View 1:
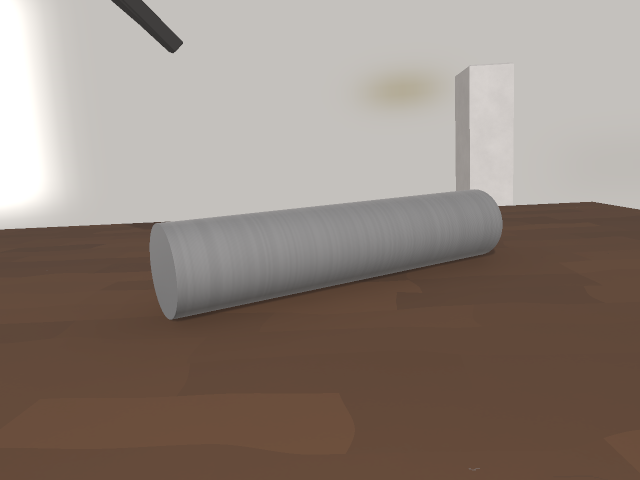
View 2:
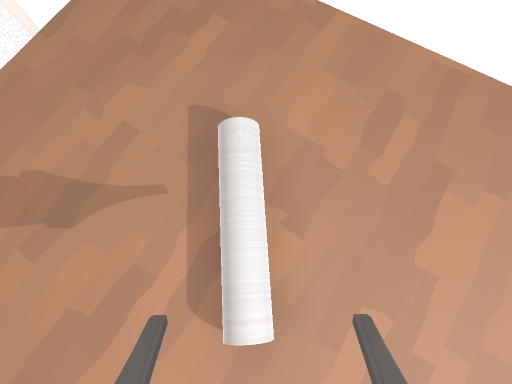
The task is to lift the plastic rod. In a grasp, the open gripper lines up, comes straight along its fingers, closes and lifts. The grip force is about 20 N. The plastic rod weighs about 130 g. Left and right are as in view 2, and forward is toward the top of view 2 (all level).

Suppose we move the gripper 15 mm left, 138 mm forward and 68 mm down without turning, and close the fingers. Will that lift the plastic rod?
No

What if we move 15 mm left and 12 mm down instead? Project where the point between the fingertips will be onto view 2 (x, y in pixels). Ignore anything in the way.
[229, 315]

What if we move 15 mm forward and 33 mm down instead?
[259, 282]
